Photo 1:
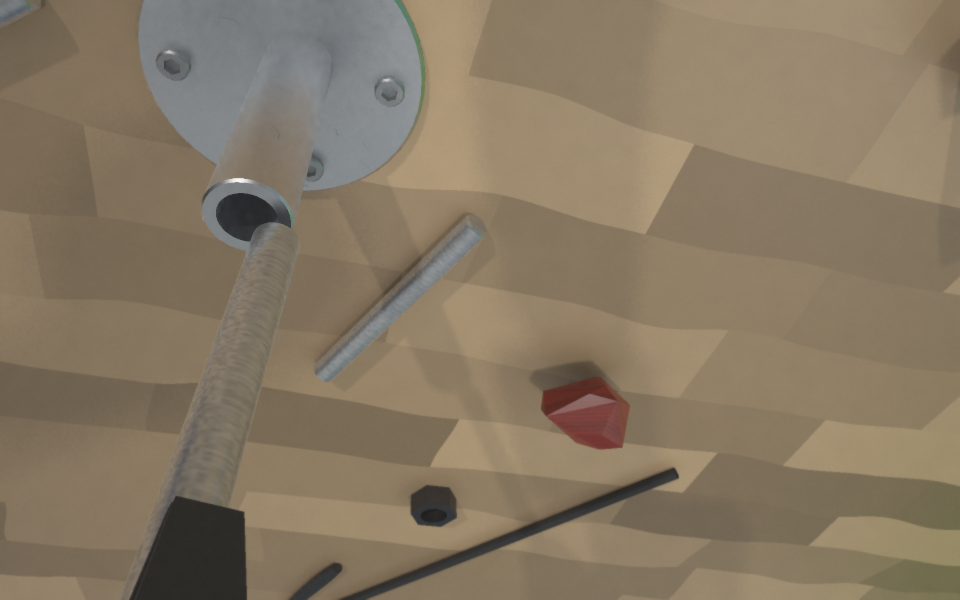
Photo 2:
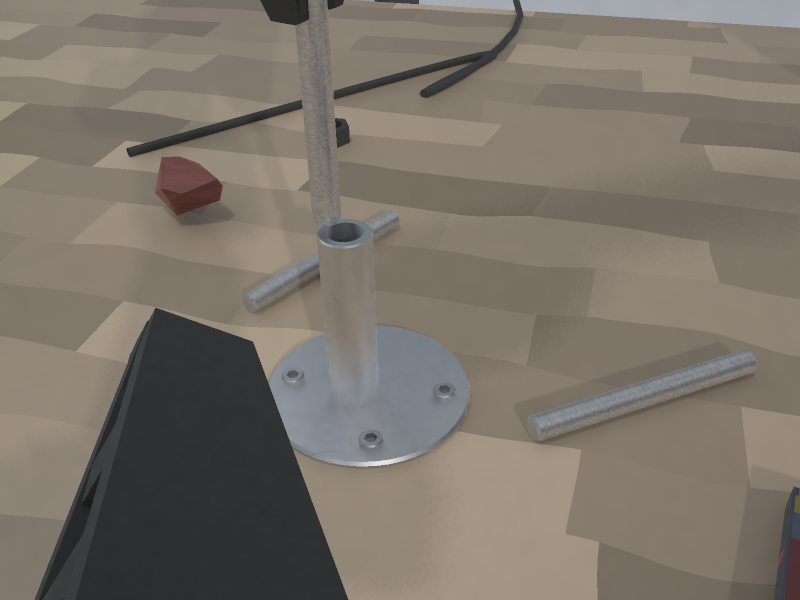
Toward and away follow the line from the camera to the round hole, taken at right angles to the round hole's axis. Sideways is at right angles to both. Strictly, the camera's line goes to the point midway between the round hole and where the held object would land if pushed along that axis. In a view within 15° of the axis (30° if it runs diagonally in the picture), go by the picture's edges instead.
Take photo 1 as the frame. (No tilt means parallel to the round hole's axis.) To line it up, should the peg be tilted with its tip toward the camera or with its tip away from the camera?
Tilt it 2° with its tip toward the camera.

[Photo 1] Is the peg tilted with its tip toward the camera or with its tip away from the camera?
It's tilted 2° with its tip away from the camera.

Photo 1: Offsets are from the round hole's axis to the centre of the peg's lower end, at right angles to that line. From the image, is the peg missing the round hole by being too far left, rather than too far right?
No
